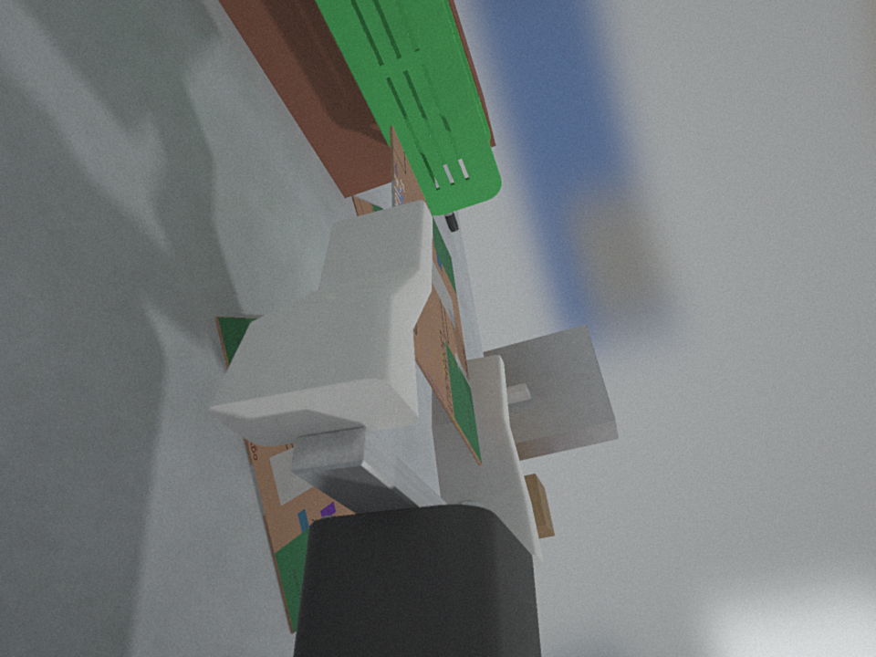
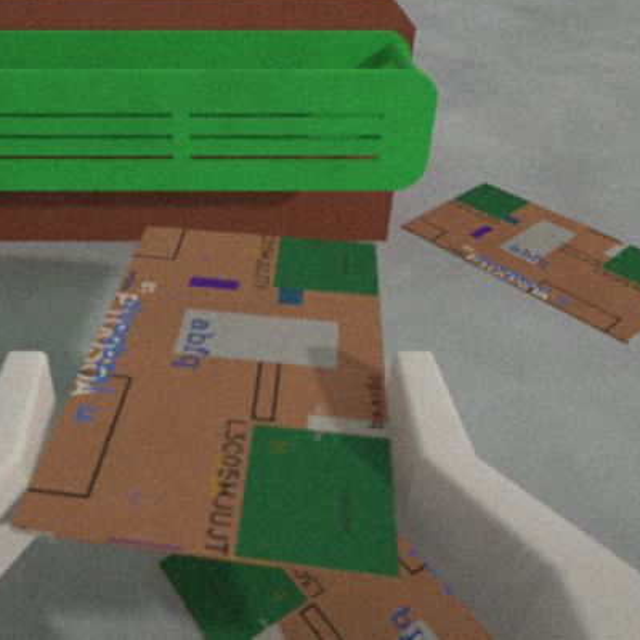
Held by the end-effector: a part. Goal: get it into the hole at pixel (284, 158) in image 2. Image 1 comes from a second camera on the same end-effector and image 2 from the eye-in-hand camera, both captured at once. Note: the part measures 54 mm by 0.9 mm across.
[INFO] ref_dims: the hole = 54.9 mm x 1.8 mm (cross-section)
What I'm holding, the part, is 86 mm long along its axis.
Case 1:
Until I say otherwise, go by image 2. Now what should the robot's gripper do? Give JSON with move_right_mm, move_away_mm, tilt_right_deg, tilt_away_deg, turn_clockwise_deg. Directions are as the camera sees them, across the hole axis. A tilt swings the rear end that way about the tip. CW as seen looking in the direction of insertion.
{"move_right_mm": 9.0, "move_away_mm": 4.6, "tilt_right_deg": 8, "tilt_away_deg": 3, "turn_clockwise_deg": 0}
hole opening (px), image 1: (415, 139)
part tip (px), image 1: (423, 198)
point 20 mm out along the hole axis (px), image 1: (418, 171)
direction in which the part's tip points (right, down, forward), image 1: [-0.08, -0.71, 0.71]
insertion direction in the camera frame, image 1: [-0.09, -0.80, 0.59]
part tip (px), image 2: (259, 236)
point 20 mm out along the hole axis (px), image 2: (289, 192)
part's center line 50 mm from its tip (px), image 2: (231, 378)
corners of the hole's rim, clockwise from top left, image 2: (191, 155), (376, 155), (375, 160), (192, 160)
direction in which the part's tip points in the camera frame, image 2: [0.14, -0.47, 0.87]
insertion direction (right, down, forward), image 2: [0.00, -0.51, 0.86]
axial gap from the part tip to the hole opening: 47 mm
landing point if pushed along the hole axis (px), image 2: (251, 148)
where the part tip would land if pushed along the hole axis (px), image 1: (414, 116)

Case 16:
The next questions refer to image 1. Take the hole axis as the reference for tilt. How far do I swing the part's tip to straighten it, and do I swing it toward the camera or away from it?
9°, toward the camera
